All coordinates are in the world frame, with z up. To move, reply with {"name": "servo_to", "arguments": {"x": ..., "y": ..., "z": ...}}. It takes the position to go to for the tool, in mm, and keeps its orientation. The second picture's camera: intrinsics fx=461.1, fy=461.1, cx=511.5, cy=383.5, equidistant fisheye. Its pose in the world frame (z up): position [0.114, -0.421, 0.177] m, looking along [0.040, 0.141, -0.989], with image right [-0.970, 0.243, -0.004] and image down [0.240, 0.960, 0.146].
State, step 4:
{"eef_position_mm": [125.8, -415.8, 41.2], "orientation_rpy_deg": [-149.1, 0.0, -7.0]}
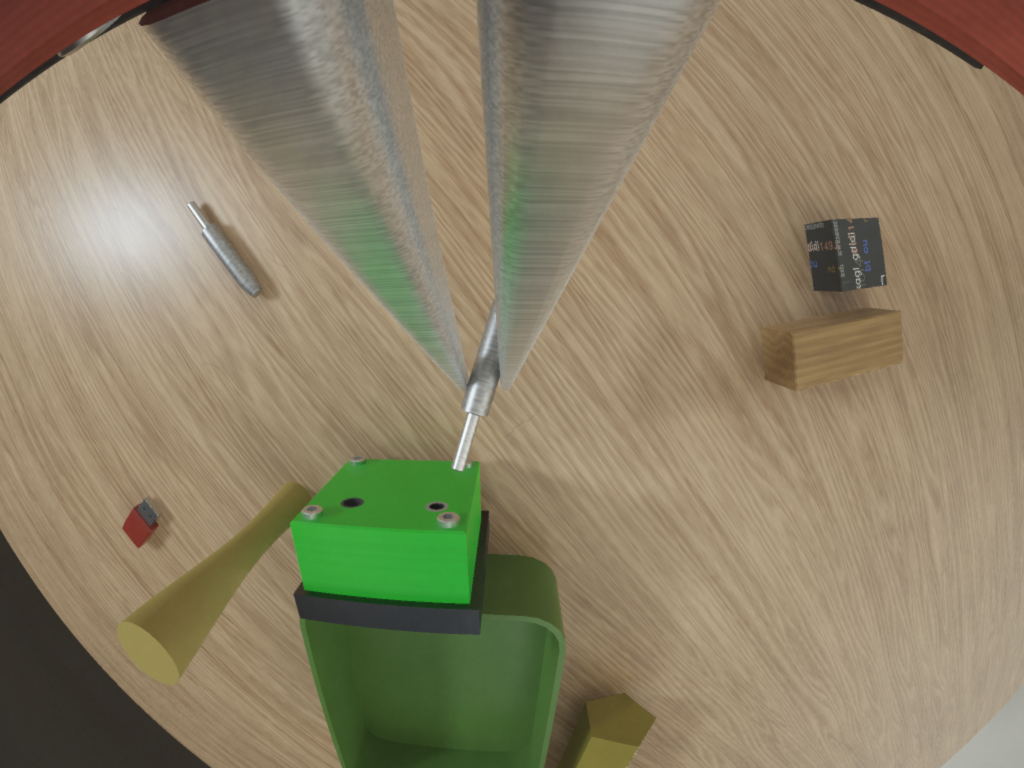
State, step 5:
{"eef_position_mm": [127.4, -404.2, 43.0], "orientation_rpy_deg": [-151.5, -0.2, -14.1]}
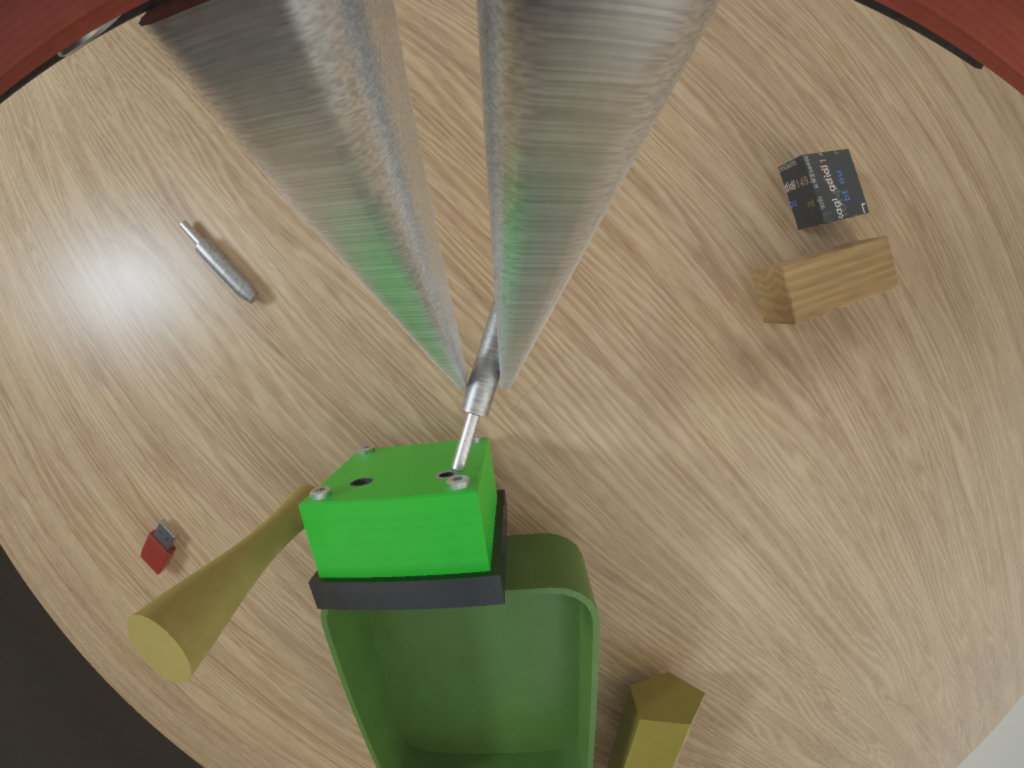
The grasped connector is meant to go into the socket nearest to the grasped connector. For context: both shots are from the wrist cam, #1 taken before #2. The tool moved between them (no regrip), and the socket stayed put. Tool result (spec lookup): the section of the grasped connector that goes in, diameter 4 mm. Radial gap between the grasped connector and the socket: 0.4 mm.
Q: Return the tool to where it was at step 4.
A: {"name": "servo_to", "arguments": {"x": 125.8, "y": -415.8, "z": 41.2}}
